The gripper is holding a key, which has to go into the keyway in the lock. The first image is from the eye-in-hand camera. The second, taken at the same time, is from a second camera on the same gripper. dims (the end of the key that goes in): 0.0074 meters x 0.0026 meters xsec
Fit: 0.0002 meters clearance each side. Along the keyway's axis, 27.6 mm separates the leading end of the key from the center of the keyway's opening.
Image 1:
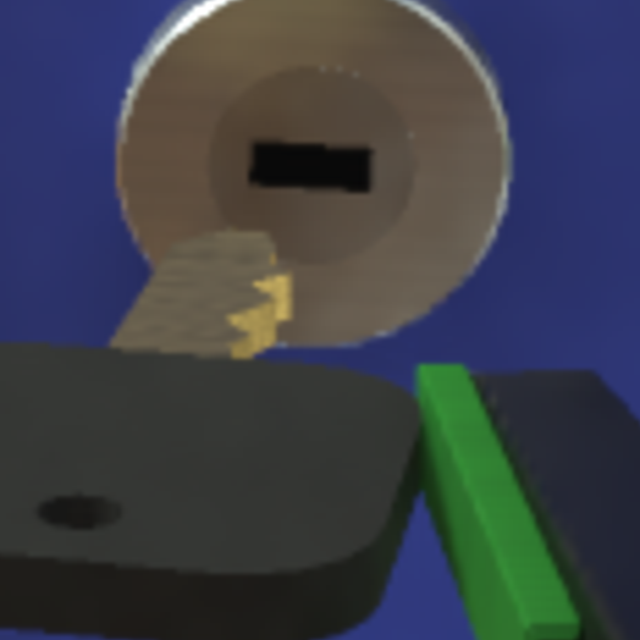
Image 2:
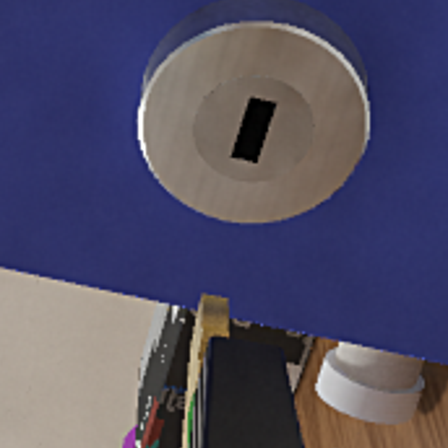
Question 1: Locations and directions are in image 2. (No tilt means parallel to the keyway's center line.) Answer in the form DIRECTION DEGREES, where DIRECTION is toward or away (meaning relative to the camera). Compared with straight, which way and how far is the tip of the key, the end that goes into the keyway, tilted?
toward 7.6
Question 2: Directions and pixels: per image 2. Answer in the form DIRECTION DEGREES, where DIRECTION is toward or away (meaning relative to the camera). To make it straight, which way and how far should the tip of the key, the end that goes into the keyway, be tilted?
away 7.6
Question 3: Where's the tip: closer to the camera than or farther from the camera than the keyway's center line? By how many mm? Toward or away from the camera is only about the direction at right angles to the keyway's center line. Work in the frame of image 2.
3 mm farther
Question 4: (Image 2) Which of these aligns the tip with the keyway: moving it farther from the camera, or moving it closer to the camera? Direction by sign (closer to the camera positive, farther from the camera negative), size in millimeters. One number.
3
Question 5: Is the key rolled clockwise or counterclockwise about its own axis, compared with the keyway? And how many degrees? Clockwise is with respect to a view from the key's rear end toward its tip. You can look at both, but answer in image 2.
2.6° counterclockwise
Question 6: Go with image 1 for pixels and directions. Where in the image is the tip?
(247, 252)
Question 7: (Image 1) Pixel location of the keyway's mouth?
(311, 166)
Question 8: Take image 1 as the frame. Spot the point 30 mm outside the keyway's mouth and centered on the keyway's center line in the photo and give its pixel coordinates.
(301, 319)
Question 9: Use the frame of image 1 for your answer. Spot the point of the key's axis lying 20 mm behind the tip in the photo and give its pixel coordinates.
(180, 370)
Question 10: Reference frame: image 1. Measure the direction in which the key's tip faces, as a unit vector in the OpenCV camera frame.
[0.27, -0.29, 0.92]
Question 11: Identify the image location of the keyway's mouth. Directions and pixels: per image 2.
(253, 130)
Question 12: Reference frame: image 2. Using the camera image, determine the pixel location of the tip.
(212, 303)
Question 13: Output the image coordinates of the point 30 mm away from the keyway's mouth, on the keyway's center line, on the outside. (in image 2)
(250, 299)
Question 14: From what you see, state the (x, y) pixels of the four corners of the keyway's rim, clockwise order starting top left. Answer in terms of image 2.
(249, 96), (277, 102), (257, 163), (230, 157)
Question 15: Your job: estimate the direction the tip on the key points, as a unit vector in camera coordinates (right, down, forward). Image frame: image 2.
[0.09, -0.82, 0.56]
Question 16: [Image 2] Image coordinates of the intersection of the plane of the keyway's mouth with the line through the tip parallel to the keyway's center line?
(219, 149)
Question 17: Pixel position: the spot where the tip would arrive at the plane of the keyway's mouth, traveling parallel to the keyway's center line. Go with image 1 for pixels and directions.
(262, 119)
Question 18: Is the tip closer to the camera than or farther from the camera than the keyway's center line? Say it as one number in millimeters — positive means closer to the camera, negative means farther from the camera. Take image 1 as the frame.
3
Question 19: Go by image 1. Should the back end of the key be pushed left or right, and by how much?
Right, 7.8°
